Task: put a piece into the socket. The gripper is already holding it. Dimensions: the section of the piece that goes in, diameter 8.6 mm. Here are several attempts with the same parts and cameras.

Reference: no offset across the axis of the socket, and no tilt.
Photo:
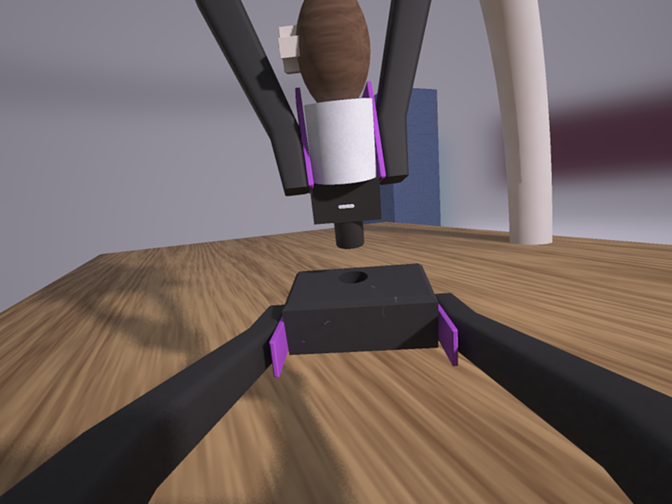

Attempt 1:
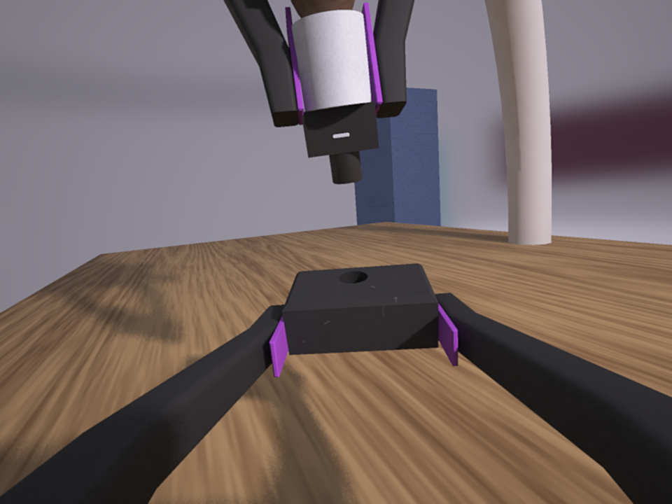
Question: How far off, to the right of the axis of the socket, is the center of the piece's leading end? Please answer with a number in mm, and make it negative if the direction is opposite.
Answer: 1

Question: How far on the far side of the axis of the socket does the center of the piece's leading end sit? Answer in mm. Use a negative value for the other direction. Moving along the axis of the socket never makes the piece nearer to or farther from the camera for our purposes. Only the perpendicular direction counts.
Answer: 1

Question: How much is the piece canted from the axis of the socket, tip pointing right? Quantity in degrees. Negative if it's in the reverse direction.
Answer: 2

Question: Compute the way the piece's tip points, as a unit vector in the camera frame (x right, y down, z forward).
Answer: [0.14, 0.93, 0.33]

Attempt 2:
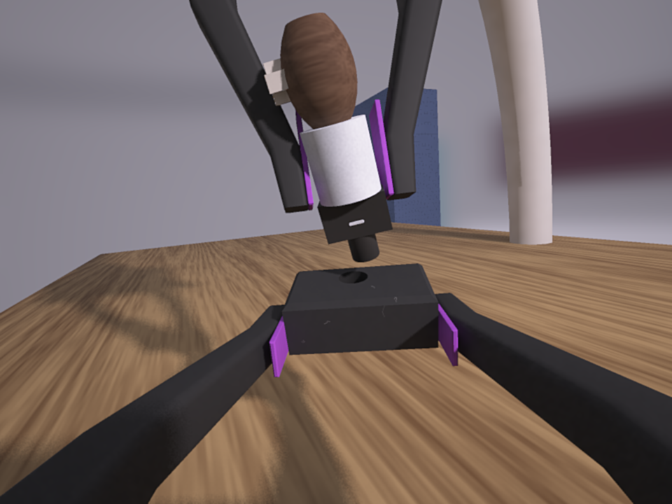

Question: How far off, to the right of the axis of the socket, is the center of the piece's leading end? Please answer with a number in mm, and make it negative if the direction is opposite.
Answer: 5

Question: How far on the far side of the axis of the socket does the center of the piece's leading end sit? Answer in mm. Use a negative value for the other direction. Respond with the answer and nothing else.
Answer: 1

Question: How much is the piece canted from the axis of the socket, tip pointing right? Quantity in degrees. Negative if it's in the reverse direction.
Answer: 9

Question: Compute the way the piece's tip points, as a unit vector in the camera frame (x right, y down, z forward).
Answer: [0.26, 0.89, 0.37]

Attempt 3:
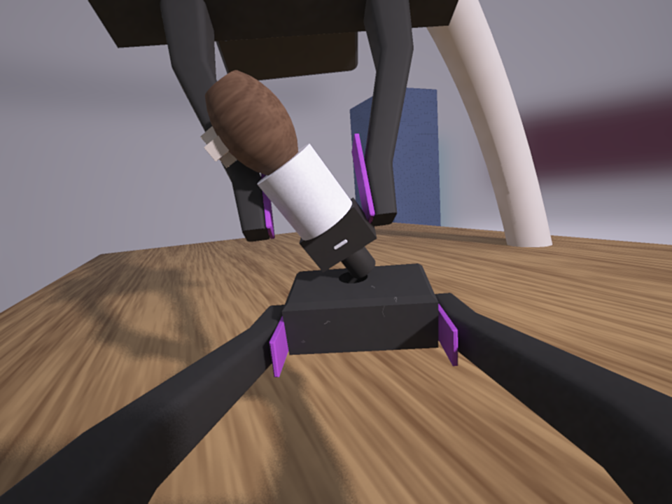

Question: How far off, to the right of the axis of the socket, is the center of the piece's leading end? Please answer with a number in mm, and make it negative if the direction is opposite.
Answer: 4

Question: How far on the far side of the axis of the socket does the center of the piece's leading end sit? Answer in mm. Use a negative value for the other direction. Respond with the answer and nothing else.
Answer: 0

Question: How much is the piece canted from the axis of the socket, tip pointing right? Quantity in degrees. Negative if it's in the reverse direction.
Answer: 30

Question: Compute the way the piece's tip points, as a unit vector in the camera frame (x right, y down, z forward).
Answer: [0.58, 0.74, 0.33]

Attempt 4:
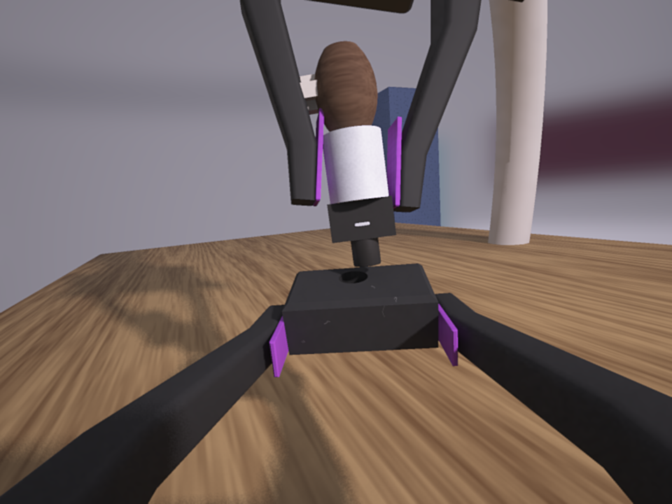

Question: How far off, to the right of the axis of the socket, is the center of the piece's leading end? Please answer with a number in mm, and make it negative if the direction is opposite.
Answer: 5

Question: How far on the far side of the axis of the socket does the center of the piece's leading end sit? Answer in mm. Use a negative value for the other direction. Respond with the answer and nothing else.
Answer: 1

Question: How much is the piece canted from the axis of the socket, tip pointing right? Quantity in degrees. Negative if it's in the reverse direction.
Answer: 3

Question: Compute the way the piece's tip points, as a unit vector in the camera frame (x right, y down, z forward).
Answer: [0.13, 0.99, 0.09]

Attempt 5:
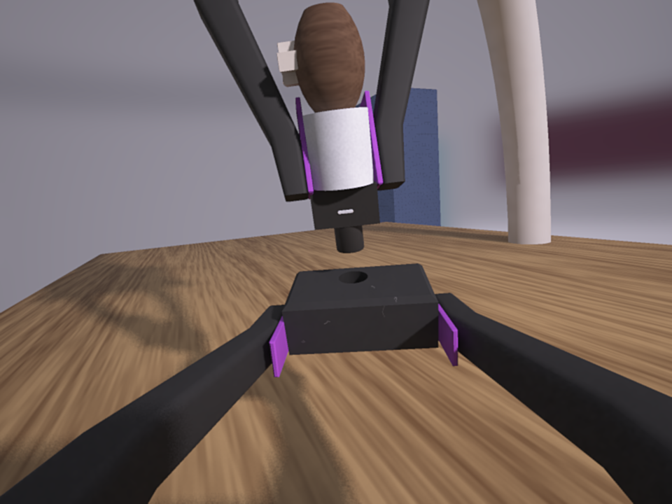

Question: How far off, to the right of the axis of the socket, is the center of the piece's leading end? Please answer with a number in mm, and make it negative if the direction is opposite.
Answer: 0

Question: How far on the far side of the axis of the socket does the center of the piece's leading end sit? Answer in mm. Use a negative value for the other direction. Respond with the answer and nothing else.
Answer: 2

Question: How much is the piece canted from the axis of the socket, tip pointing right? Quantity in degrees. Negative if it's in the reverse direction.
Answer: 1

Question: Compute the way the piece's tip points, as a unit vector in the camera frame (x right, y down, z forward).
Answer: [0.12, 0.94, 0.31]

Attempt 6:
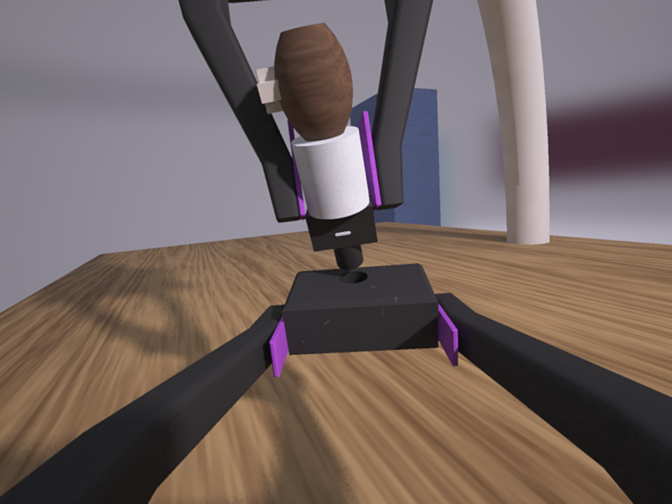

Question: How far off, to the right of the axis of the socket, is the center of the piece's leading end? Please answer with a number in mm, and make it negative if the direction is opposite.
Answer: -1

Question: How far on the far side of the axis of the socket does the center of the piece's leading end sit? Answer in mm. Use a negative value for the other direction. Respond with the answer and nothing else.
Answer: 3

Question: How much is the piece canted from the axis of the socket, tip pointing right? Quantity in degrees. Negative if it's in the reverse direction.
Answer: 5

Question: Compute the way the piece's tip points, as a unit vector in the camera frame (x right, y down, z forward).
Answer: [0.19, 0.85, 0.49]

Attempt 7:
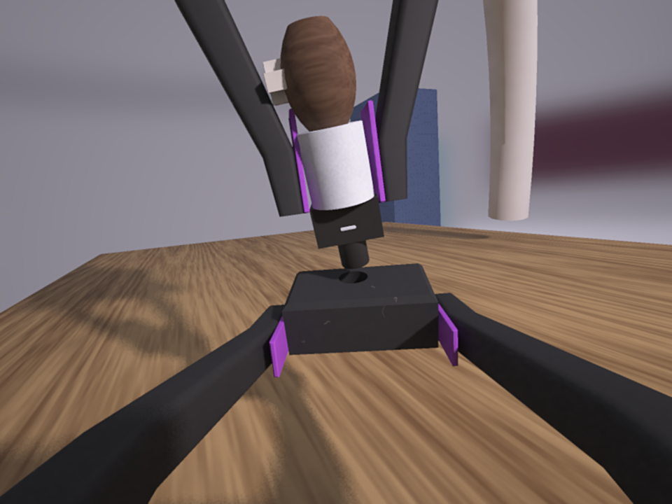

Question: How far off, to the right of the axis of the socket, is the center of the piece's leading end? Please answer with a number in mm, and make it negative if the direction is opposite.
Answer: 1

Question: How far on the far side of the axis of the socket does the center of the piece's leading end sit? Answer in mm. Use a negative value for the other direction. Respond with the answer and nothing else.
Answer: -1

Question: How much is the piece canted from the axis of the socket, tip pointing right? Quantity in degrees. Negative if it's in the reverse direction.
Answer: 6

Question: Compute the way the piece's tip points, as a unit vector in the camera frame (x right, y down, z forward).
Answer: [0.20, 0.92, 0.35]
